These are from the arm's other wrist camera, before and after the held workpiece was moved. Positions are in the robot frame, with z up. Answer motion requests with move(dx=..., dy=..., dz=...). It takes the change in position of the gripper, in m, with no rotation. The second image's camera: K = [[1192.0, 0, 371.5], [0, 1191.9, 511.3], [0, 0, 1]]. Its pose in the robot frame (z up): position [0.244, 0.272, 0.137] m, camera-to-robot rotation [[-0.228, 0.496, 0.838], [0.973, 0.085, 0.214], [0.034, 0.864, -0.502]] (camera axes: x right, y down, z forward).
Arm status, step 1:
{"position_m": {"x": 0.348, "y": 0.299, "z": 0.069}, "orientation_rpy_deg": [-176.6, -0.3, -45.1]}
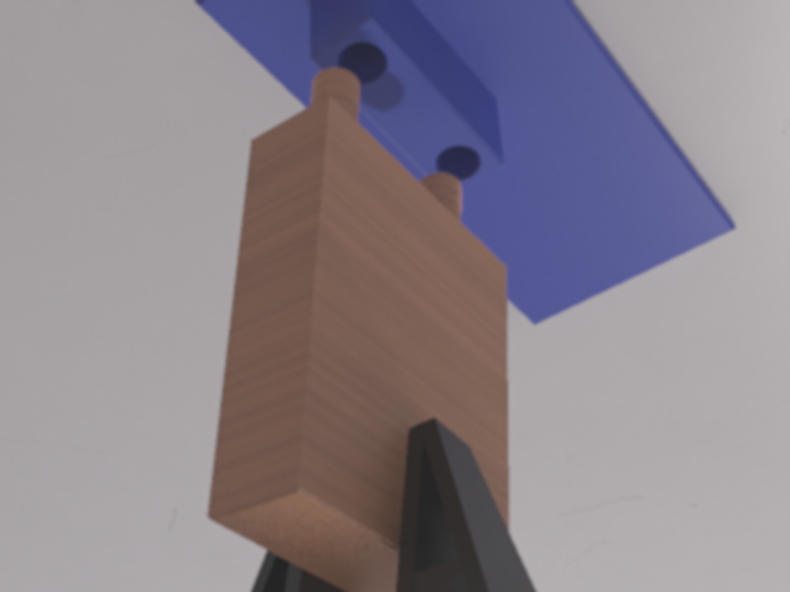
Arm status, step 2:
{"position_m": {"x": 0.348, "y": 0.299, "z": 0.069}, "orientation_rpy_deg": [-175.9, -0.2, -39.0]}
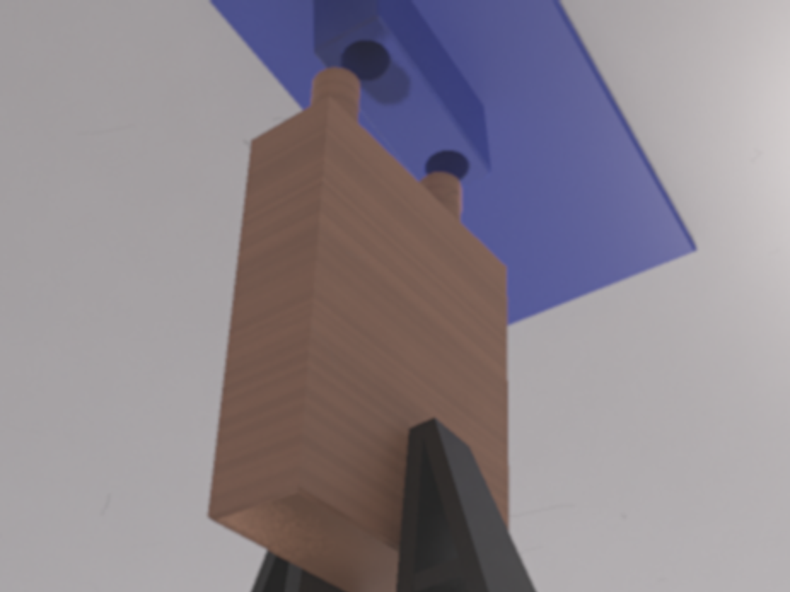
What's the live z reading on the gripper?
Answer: 0.069 m
